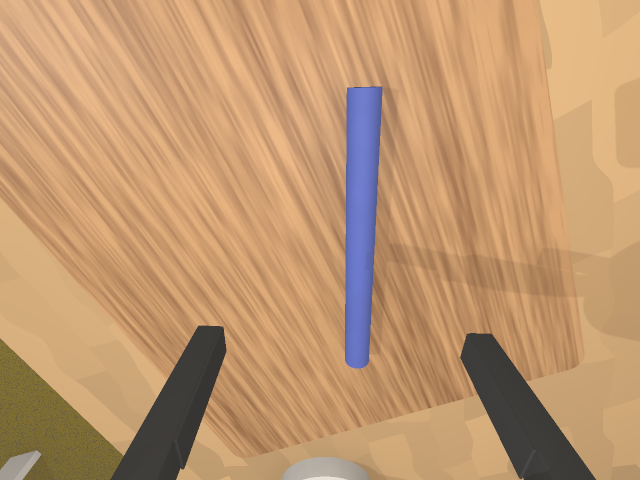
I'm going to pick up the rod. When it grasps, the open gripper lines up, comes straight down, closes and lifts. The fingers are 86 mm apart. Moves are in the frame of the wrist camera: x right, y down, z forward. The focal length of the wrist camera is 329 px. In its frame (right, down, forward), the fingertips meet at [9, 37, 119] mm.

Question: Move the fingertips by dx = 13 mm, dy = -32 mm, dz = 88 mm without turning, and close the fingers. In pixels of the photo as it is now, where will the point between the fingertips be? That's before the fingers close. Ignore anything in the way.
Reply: [355, 247]

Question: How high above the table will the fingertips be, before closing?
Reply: 8 mm

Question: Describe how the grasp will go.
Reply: It's held firmly, and lifts cleanly.
